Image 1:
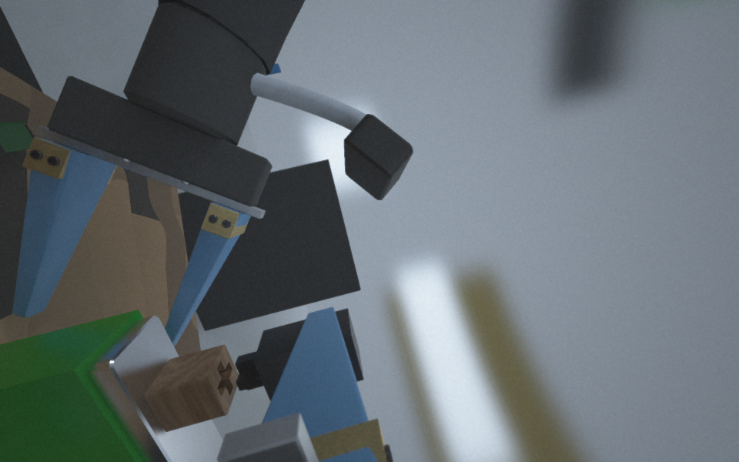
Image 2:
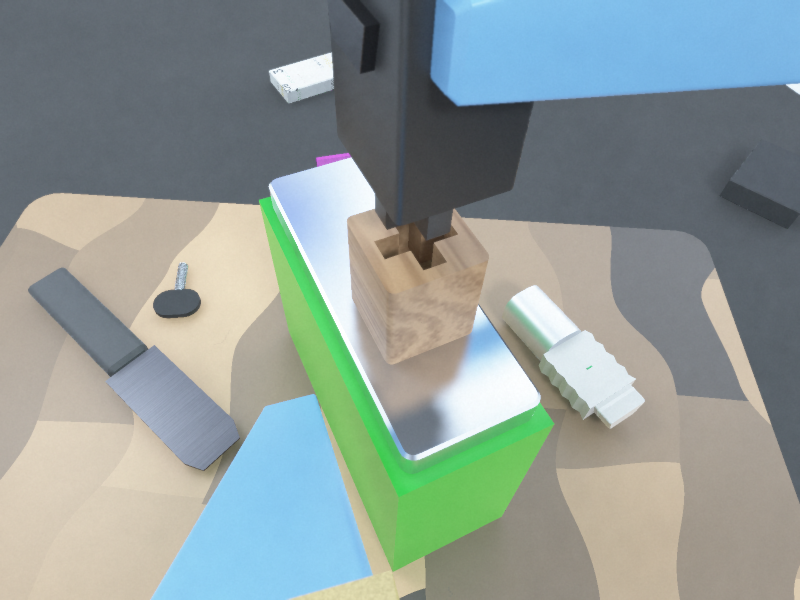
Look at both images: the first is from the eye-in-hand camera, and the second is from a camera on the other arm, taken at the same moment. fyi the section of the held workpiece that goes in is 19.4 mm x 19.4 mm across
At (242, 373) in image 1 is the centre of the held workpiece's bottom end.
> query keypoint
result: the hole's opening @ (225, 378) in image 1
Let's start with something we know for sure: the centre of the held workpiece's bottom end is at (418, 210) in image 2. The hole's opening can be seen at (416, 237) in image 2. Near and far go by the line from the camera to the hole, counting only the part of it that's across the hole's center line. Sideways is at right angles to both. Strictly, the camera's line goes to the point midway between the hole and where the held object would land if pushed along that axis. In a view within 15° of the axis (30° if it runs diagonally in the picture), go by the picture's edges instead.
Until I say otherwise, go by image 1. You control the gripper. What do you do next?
It's lined up and straight, so push it straight in.
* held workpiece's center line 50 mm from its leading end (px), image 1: (329, 349)
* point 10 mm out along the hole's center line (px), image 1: (243, 373)
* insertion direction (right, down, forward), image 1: [-0.97, 0.24, -0.07]
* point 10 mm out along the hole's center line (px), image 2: (418, 208)
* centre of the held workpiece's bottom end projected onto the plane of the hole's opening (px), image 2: (416, 237)
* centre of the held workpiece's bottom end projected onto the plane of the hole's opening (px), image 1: (225, 378)
